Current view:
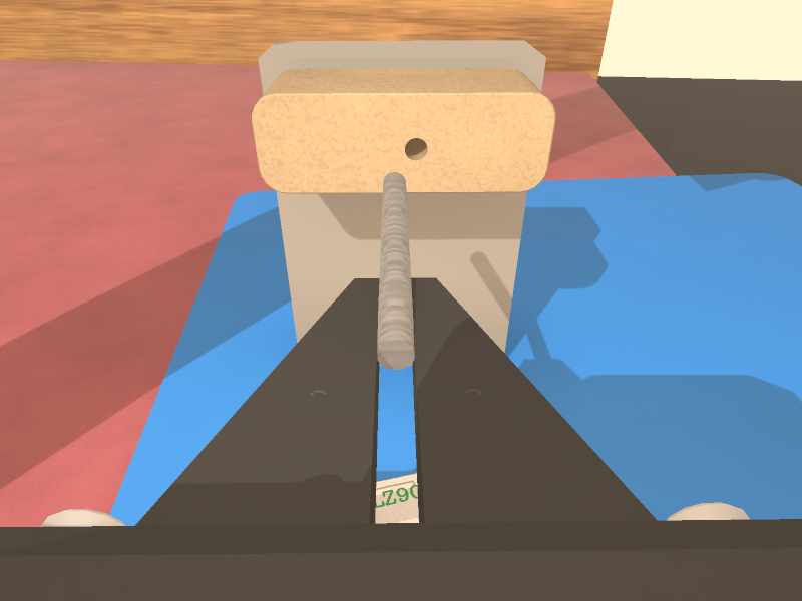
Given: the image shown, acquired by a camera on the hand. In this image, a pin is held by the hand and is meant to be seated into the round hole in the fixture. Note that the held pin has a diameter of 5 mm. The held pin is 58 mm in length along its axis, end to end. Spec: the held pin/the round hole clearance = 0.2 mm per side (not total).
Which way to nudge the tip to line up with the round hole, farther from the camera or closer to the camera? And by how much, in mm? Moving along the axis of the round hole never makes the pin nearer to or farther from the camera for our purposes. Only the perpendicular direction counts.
Closer, 2 mm

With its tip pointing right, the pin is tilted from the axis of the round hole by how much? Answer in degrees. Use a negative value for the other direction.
0

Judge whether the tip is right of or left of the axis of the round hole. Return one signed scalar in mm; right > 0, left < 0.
-5

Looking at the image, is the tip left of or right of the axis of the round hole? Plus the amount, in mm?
Left, 5 mm

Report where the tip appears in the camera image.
[394, 183]

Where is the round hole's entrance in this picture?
[416, 149]

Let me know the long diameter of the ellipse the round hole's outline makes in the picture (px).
23 px

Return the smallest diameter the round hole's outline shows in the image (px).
22 px

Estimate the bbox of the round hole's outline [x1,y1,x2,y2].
[404, 138, 427, 160]

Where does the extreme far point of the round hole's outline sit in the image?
[416, 160]

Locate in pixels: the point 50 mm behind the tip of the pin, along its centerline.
[395, 319]

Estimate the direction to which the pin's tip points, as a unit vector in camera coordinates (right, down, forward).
[-0.01, -0.56, 0.83]

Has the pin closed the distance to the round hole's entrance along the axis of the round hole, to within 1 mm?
No

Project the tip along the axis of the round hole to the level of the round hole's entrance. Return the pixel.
[394, 159]

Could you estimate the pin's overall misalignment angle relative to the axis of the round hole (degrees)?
0°
